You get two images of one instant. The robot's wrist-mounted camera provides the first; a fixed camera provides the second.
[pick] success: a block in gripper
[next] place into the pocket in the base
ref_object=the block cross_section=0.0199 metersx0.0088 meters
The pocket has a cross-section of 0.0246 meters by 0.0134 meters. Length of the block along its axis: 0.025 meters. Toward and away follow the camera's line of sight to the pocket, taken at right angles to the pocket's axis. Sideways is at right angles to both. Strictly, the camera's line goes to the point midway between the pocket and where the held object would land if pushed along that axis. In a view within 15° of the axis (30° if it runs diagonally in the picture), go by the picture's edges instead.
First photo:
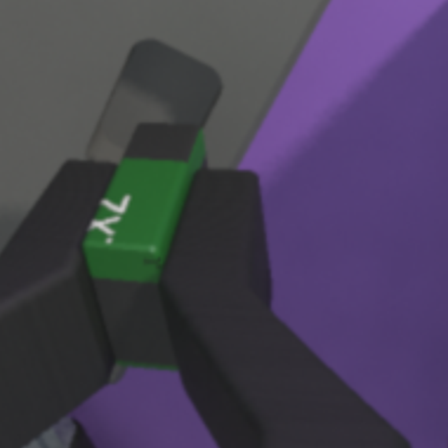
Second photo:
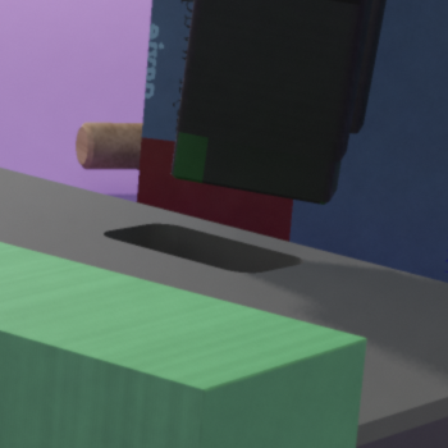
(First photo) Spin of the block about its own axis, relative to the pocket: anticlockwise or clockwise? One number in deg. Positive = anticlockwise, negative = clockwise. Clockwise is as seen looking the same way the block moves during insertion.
29
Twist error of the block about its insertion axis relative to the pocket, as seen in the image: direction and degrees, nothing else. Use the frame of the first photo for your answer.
counterclockwise 29°
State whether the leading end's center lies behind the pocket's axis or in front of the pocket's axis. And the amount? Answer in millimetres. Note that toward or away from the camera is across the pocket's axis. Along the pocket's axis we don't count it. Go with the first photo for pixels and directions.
2.3 mm behind
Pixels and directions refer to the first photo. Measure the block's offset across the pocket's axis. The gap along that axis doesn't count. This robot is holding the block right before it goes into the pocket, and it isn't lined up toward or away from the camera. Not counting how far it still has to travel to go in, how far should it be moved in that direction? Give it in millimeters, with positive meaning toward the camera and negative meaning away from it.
+2.3 mm
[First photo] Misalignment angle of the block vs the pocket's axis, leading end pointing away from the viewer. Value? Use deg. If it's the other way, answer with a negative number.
-4
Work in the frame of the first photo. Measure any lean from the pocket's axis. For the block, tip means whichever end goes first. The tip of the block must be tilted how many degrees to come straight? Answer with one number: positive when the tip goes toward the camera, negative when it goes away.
-4°
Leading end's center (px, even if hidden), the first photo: (179, 184)
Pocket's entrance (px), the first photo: (151, 123)
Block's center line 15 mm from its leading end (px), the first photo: (153, 257)
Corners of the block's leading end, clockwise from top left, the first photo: (140, 122), (199, 125), (216, 240), (161, 237)
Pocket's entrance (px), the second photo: (202, 247)
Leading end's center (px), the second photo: (254, 185)
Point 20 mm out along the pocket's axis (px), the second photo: (216, 86)
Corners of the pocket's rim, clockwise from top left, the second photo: (92, 233), (163, 221), (314, 261), (246, 275)
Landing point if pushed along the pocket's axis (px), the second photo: (248, 243)
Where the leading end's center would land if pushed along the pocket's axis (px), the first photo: (189, 154)
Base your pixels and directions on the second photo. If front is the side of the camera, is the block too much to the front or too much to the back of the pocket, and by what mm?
Too much to the back, 4.1 mm.
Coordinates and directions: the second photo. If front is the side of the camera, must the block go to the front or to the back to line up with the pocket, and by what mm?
To the front, 4.1 mm.
